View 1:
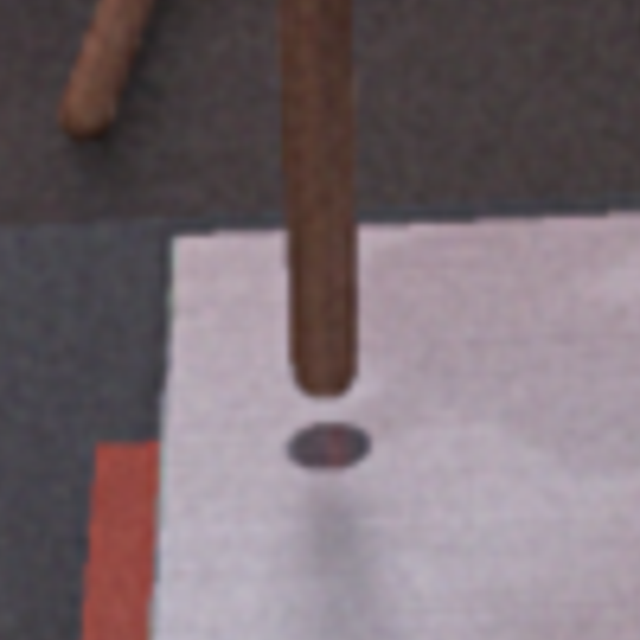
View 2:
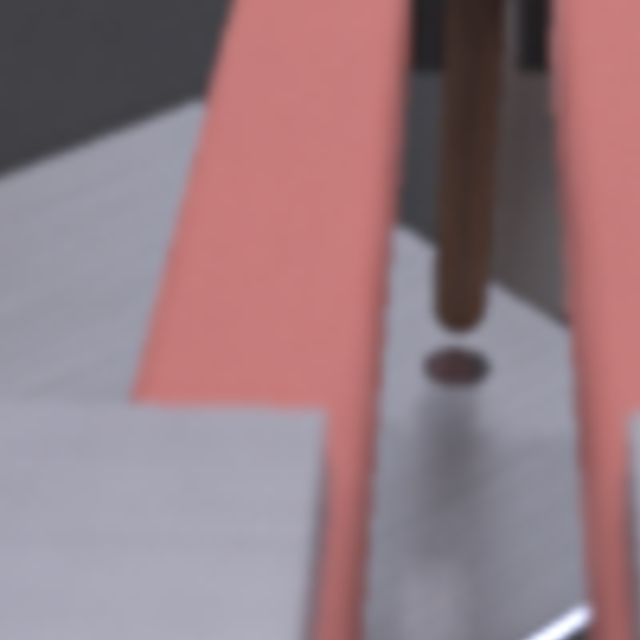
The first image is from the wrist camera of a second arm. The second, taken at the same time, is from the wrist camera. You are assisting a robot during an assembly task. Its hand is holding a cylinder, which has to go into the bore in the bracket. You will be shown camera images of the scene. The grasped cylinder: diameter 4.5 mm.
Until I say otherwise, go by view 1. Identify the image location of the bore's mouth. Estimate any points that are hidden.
(328, 446)
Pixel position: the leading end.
(325, 395)
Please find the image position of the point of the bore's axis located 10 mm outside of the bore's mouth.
(320, 312)
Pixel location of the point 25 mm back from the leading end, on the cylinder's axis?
(315, 33)
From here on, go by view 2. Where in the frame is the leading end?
(458, 329)
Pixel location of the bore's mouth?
(456, 367)
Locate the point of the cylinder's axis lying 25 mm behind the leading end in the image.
(472, 62)
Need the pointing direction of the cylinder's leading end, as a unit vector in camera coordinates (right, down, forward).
[-0.05, 0.90, 0.44]
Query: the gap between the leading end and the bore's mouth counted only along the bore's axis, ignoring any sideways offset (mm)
3.8 mm
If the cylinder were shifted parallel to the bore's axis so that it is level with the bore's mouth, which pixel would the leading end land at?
(456, 367)
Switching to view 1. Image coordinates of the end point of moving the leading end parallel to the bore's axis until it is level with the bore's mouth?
(328, 446)
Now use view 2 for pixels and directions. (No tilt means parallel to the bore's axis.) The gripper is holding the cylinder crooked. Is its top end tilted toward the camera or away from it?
toward
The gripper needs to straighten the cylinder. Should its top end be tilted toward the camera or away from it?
away
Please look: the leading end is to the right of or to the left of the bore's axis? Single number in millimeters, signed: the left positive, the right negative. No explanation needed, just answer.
0.0
